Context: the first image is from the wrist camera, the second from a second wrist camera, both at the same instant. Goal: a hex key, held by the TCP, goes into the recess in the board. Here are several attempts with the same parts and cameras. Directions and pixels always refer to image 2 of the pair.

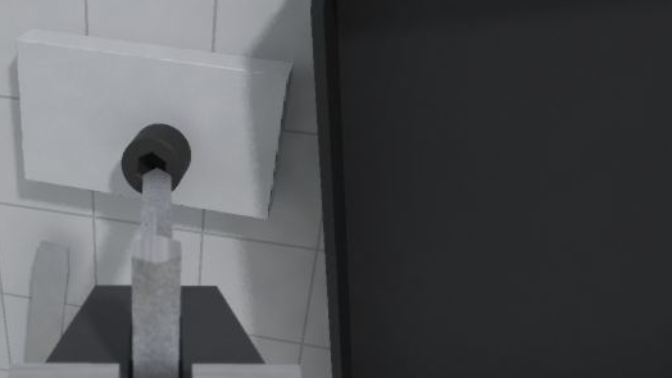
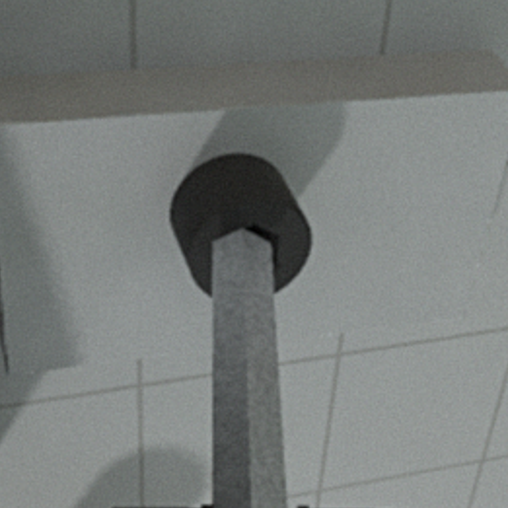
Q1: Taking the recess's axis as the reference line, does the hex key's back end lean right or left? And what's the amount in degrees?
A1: Left, 13.4 degrees

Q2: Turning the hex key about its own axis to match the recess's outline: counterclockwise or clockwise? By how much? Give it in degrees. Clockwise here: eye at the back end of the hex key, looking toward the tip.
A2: Clockwise, 2.1 degrees

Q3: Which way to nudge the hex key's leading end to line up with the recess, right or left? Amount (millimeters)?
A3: Right, 1.2 mm

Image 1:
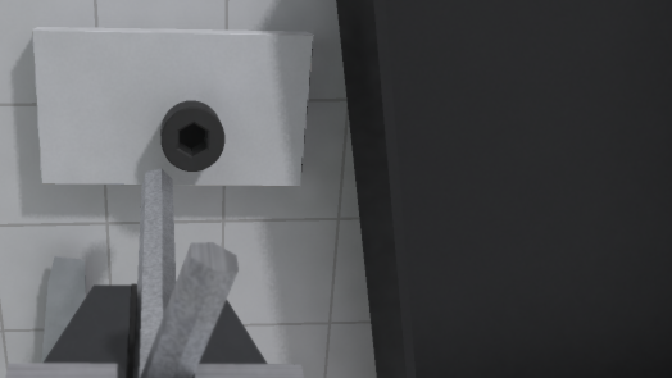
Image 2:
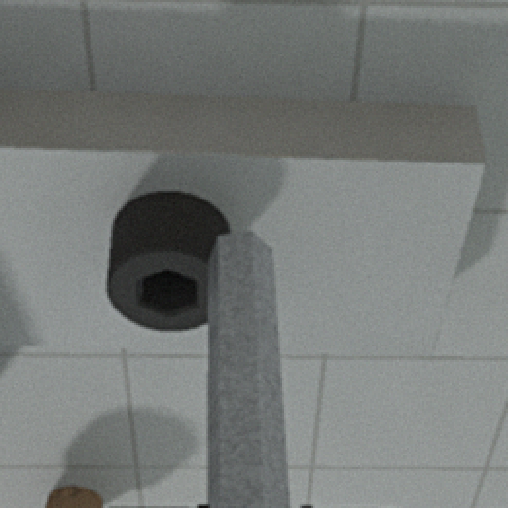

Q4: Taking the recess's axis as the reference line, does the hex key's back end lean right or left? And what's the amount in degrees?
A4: Right, 0.4 degrees

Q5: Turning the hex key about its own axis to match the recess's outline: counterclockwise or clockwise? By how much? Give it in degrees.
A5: Counterclockwise, 16.4 degrees

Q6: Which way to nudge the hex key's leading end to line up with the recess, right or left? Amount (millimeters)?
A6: Left, 9.0 mm

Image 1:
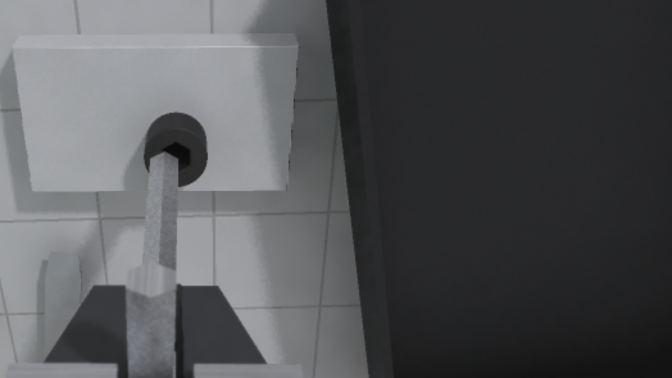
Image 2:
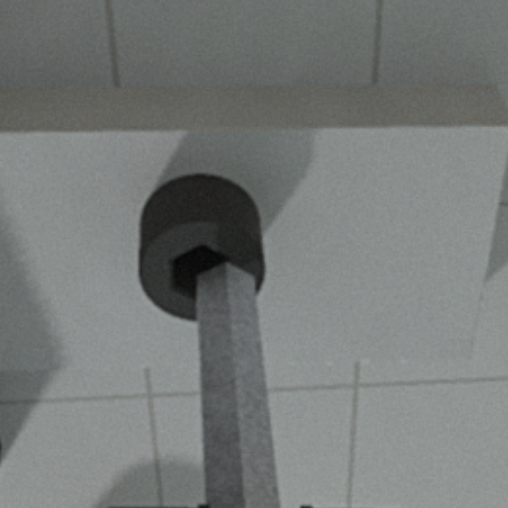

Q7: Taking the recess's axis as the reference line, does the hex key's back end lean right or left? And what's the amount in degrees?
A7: Right, 0.3 degrees

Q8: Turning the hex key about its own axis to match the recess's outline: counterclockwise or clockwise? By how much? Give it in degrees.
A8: Counterclockwise, 1.9 degrees

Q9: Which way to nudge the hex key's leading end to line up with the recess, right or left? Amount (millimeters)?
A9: Left, 2.8 mm
